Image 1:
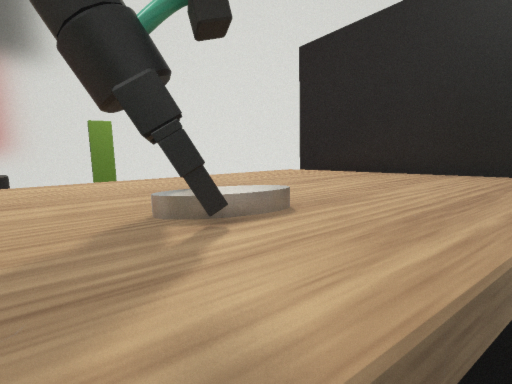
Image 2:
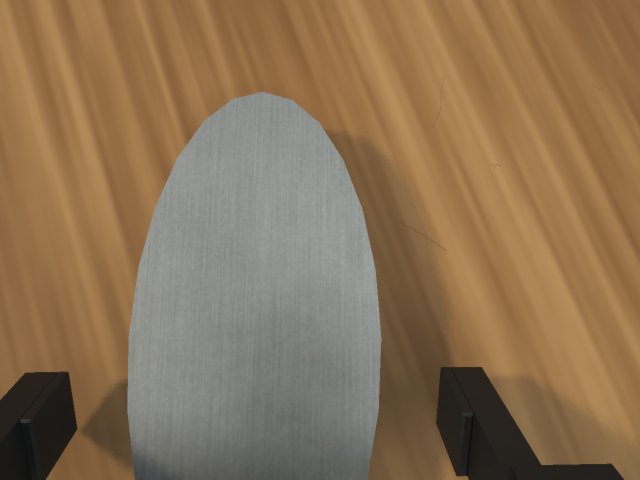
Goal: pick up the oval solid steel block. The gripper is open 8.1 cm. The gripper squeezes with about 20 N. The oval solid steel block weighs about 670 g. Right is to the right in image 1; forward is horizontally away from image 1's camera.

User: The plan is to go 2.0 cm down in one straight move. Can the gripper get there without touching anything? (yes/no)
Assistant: no
